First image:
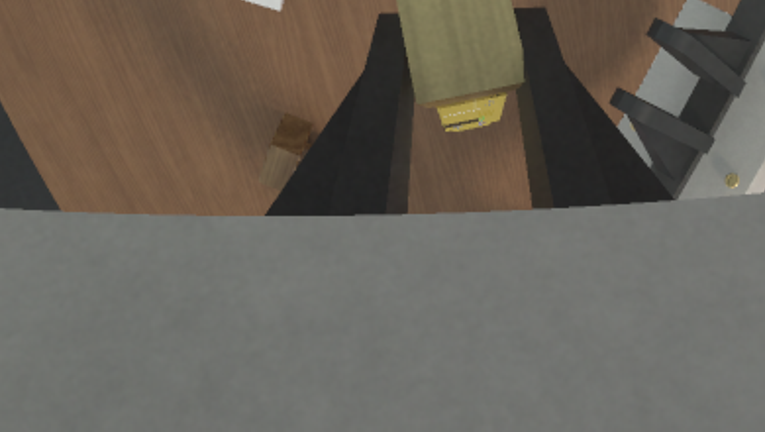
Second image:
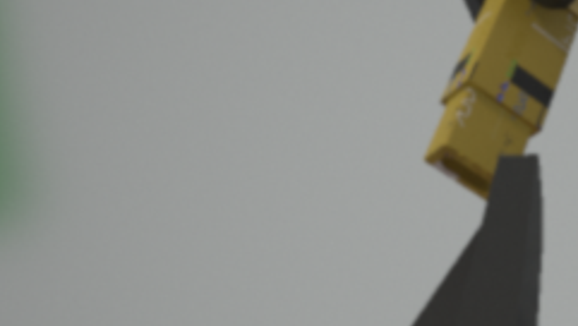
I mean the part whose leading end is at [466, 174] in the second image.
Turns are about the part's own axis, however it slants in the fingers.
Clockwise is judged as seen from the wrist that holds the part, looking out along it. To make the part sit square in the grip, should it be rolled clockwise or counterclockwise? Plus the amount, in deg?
10 degrees clockwise
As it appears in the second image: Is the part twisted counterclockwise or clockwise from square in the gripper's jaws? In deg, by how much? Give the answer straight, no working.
10 degrees clockwise
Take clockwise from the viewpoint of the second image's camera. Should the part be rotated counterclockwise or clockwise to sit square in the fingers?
counterclockwise
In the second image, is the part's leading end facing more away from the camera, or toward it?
toward
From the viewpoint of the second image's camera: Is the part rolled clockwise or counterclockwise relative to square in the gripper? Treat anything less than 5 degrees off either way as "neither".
clockwise
